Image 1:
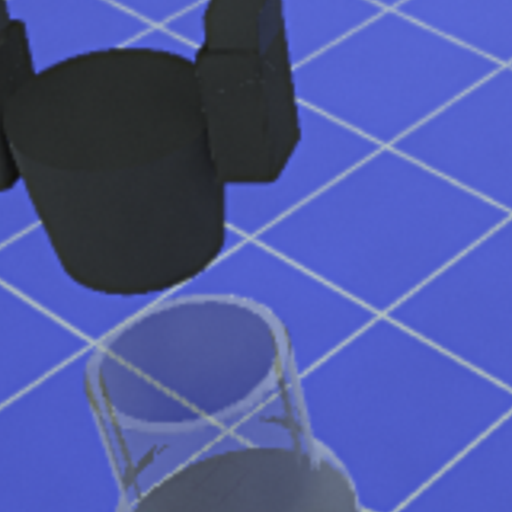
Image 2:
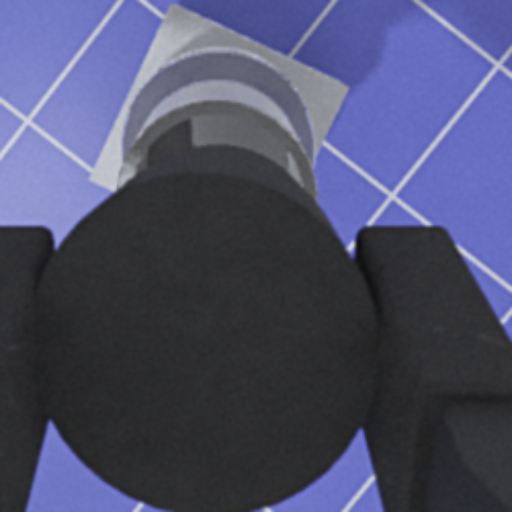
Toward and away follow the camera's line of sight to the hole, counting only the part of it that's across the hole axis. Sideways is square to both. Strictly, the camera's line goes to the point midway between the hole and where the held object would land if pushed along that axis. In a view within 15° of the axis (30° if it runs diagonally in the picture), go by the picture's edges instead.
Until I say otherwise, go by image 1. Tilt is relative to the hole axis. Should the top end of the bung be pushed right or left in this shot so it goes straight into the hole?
Left.
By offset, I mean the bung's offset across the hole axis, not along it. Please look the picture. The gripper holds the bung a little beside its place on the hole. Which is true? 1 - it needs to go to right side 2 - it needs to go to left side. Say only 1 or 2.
1
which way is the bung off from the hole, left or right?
left
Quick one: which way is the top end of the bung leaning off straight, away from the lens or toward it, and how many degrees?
Toward the lens, 2°
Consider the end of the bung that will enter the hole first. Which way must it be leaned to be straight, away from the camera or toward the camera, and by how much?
Toward the camera, 2°
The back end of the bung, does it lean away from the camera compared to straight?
No
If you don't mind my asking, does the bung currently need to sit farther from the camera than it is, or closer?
farther
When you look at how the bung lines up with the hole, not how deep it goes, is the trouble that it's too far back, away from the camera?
No
